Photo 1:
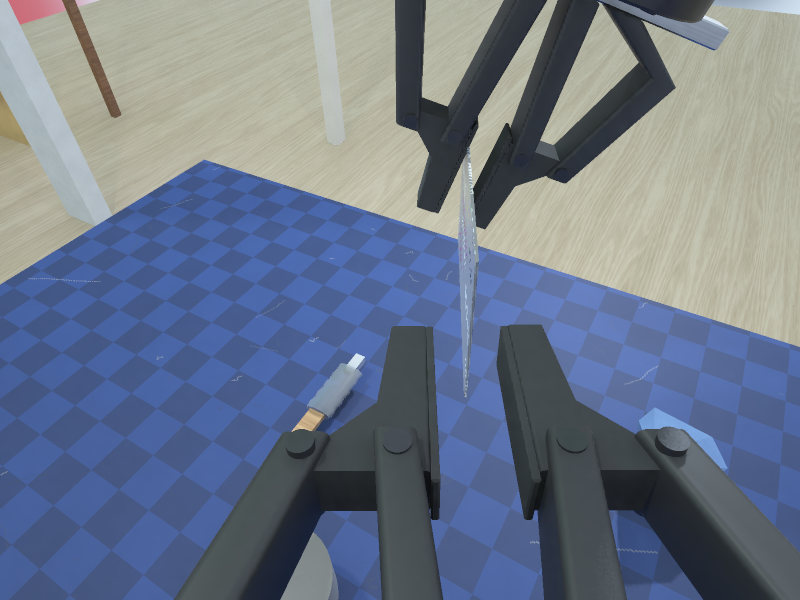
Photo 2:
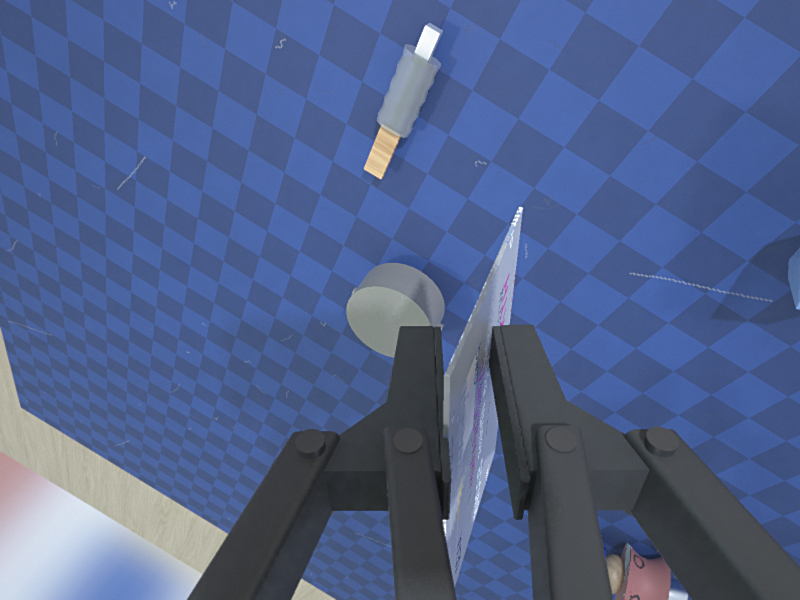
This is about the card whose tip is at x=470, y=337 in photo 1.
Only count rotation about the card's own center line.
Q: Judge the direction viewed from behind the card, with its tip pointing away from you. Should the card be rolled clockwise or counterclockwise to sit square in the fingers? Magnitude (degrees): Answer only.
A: Counterclockwise, 20°

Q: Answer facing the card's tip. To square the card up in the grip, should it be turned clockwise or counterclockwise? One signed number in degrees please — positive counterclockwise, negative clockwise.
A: -20

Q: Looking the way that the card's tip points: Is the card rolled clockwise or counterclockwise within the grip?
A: Clockwise

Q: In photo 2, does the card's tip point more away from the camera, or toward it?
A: Away
